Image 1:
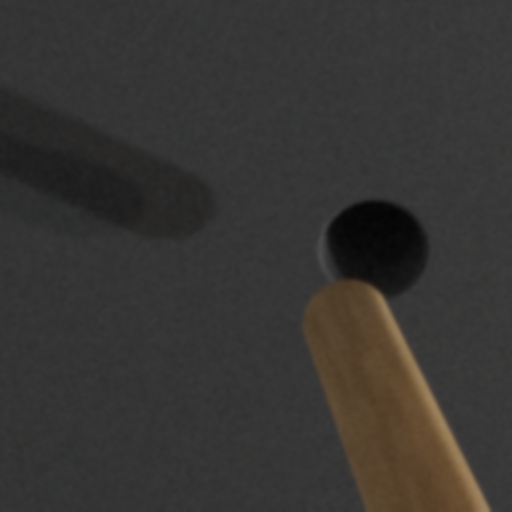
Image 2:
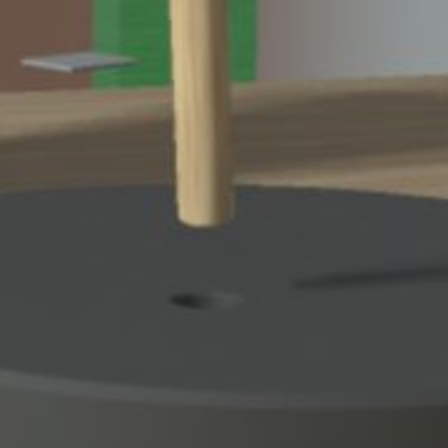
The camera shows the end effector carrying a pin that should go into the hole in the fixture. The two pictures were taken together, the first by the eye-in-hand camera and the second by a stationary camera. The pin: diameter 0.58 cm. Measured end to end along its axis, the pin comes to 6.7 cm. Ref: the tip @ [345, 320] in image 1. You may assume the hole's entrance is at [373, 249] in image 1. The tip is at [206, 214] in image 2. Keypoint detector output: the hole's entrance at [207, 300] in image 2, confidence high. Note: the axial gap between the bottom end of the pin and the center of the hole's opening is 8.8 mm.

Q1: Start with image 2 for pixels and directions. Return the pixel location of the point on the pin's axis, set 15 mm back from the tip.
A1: [201, 80]
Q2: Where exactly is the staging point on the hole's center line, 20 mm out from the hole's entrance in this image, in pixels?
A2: [210, 112]
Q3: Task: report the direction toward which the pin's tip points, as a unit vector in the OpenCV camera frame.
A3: [-0.01, 0.85, 0.52]
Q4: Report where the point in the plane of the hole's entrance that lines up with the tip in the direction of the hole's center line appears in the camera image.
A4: [205, 295]
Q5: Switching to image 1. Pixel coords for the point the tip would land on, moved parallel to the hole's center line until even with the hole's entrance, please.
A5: [351, 268]
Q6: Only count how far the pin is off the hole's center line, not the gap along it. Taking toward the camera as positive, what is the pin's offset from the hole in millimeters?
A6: -1.7 mm
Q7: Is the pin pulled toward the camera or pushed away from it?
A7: pushed
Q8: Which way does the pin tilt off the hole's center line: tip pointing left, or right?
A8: Left
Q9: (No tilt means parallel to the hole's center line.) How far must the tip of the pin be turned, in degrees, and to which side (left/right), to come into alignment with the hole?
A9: 10 degrees, right
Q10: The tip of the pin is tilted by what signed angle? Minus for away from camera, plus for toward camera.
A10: -7°
